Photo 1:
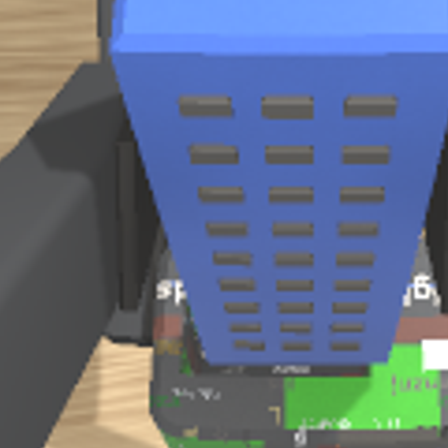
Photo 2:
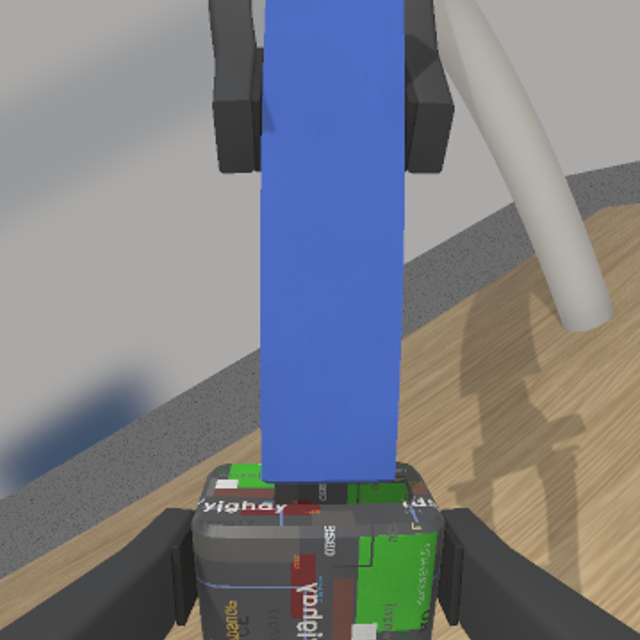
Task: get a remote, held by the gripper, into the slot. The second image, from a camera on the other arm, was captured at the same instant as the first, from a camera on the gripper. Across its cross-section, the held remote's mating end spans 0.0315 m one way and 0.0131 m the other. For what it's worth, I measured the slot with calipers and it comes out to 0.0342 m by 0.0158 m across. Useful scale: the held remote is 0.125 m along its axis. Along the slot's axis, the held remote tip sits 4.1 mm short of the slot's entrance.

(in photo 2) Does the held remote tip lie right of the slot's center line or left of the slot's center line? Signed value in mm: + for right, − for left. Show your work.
Leading end at (326, 475), slot at (343, 490)
Gap along the axis ≈ 4.1 mm
Pushed straight in, it lands at (326, 490)
Its miss has a component of 16.4 px left
Scale that way ≈ 4.02 px/mm
Offset = 16.4 / 4.02 = 4.1 mm
So: -4.1
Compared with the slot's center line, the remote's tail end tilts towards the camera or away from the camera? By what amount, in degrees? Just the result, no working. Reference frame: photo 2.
away, 1°
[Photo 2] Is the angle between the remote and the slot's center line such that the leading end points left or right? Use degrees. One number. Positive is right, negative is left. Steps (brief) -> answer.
Leading end at (326, 475)
50 mm back along its center line: (330, 270)
If it were straight, that would be at (329, 270)
The difference has a component of 1.0 px right
At about 4.37 px/mm, that's 1.0 / 4.37 = 0.2 mm
Its tail end leans asin(0.2 / 50) = 0° that way
So: 0
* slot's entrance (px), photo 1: (276, 336)
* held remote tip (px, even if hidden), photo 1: (298, 331)
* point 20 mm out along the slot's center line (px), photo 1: (273, 306)
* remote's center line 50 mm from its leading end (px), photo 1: (295, 246)
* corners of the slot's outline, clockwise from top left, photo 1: (184, 294), (369, 296), (370, 376), (179, 374)
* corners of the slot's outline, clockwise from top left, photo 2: (274, 478), (404, 475), (416, 501), (273, 504)
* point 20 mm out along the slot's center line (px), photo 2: (344, 414)
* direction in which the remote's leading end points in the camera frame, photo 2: [-0.01, 0.99, 0.14]
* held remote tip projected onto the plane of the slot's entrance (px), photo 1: (298, 337)
